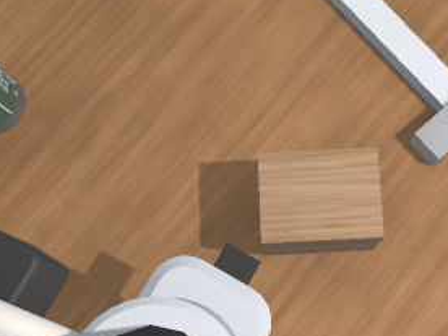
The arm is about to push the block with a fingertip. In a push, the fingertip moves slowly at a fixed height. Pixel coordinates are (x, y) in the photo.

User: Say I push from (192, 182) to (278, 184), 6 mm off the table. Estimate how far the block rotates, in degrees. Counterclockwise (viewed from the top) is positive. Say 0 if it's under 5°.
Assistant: -26
